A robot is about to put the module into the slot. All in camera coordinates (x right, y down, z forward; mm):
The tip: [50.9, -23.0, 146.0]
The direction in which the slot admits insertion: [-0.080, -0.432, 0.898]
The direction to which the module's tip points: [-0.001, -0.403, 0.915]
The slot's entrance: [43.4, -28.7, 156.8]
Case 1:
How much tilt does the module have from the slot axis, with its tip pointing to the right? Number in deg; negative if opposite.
4
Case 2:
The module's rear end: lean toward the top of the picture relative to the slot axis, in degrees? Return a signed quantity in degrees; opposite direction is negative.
2
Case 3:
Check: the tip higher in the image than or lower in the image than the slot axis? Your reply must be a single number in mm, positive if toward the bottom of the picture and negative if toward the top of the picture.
0.4
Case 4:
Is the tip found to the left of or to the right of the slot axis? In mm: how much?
right, 6.6 mm
